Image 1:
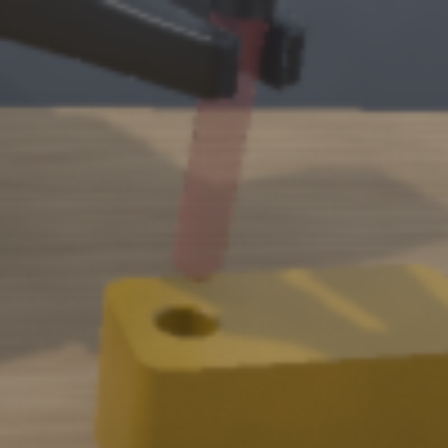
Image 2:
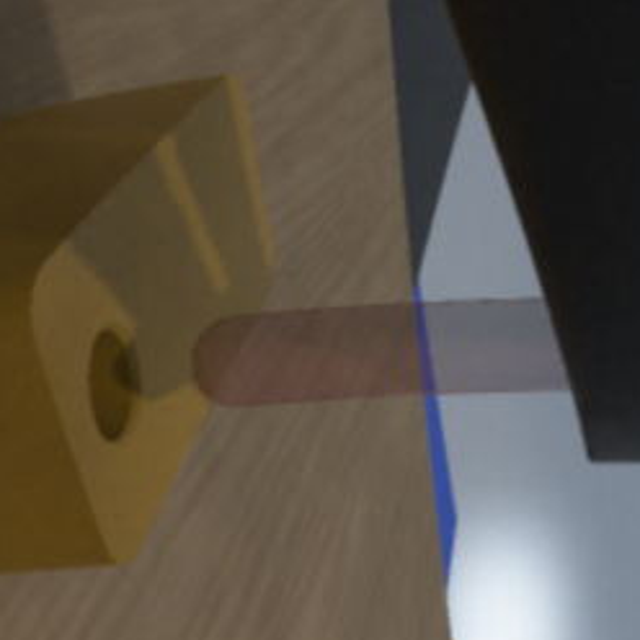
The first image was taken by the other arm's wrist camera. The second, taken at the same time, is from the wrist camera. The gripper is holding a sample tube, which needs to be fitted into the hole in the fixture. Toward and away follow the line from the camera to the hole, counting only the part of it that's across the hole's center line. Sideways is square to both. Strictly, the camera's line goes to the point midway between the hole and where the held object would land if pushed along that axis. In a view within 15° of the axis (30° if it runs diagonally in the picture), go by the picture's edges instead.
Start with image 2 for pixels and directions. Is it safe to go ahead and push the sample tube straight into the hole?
No. Tilt the sample tube's rear end 3 degrees closer to the camera, pivoting on its tip. Shift the sample tube 1.0 mm down in the image. Then push it straight in.
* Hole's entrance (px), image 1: (186, 320)
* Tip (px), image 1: (194, 278)
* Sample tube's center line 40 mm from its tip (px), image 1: (235, 44)
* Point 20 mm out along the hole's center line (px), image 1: (198, 210)
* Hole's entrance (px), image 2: (116, 384)
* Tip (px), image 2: (194, 365)
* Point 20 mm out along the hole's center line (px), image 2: (330, 365)
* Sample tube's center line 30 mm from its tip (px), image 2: (537, 344)
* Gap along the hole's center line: 7.5 mm
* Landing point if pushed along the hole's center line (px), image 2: (117, 373)
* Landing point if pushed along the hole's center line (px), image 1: (190, 318)
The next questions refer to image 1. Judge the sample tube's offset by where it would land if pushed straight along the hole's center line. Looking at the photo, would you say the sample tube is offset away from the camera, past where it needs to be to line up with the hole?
Yes
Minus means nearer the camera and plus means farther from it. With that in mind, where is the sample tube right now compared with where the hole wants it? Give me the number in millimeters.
+0.9 mm
